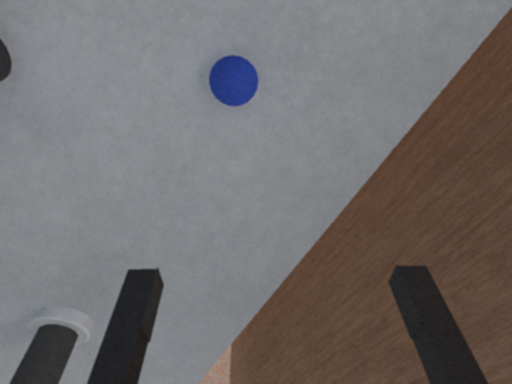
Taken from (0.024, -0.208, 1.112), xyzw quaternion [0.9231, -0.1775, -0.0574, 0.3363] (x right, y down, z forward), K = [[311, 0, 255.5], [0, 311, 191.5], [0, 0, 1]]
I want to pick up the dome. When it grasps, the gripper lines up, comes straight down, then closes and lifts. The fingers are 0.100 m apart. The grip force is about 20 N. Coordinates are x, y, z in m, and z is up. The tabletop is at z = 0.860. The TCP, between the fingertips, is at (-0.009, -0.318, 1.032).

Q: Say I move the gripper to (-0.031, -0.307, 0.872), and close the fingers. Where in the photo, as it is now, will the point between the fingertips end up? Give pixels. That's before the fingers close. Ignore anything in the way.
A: (234, 108)

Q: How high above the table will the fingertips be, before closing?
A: 0.012 m

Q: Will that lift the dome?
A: No.
